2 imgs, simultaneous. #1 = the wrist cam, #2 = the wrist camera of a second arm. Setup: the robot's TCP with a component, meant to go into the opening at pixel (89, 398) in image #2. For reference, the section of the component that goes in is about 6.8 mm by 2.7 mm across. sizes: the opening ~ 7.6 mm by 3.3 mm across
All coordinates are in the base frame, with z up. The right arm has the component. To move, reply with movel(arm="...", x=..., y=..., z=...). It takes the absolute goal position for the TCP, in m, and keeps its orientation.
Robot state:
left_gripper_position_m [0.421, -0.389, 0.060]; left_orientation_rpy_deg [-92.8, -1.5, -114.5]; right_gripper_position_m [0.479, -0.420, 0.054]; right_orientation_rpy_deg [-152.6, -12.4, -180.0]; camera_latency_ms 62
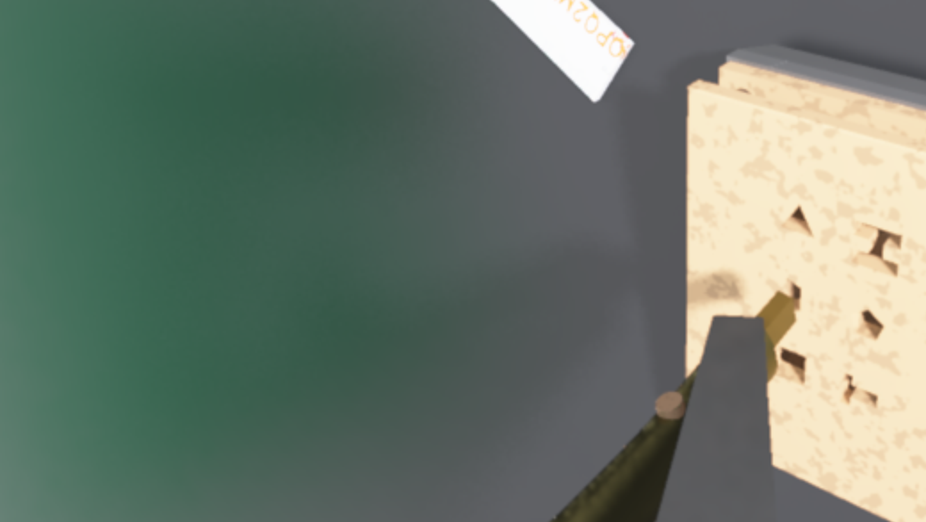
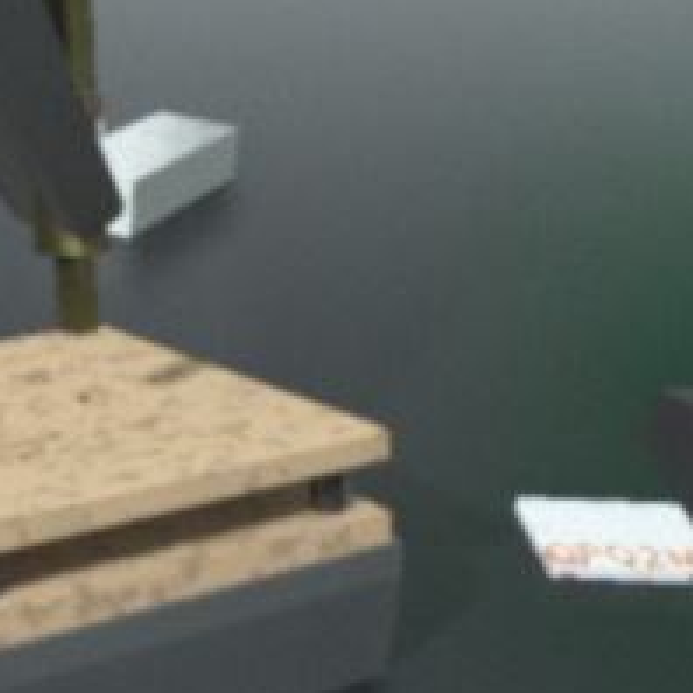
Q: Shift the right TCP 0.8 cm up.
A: movel(arm="right", x=0.479, y=-0.420, z=0.062)

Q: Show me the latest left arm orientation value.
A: [-92.8, -1.5, -114.5]
